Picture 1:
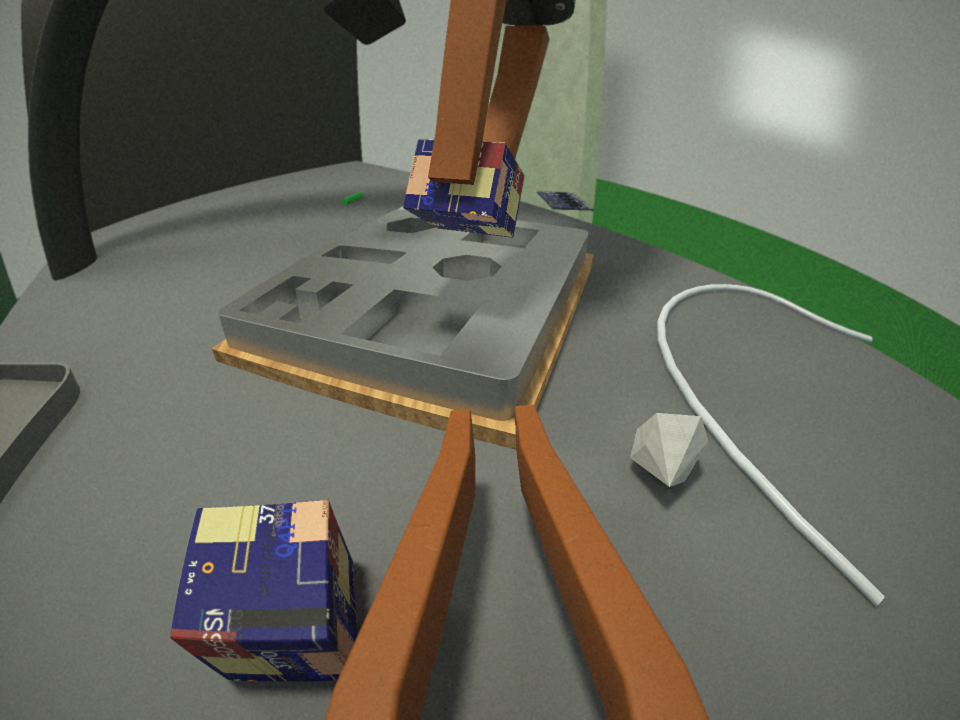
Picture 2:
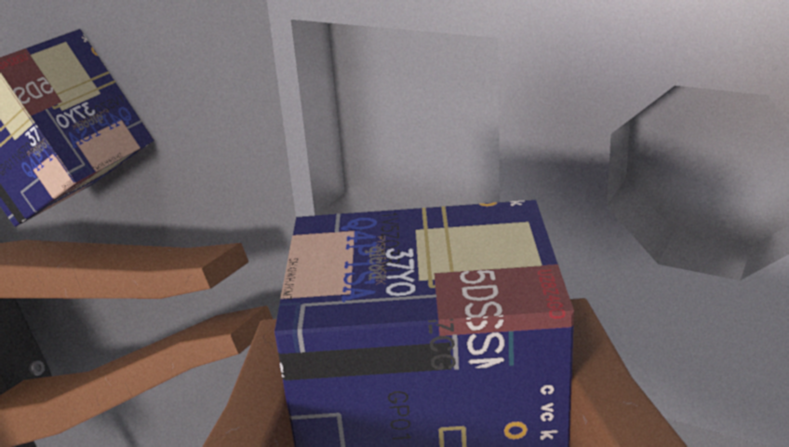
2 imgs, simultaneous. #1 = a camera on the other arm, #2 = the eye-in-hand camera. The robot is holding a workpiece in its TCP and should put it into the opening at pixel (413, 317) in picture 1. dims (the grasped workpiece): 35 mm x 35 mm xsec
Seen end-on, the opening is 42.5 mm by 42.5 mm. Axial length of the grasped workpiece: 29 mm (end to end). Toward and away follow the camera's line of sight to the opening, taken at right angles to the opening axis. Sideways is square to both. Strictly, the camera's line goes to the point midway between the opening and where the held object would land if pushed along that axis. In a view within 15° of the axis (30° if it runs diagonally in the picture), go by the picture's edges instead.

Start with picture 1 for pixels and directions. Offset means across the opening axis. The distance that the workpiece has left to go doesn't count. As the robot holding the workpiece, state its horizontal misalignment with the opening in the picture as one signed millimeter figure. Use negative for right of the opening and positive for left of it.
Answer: -20 mm
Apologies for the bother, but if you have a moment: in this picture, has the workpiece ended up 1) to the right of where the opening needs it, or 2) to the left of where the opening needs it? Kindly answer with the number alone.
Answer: 1
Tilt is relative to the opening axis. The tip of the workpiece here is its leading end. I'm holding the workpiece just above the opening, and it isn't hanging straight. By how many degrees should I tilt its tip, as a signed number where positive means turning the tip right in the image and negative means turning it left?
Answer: 13°
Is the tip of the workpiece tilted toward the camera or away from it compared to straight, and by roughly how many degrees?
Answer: Toward the camera, 27°
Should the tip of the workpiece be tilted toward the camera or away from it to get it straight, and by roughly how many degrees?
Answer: Away from the camera, 27°
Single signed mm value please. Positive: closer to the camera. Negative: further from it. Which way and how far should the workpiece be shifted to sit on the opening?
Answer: 15
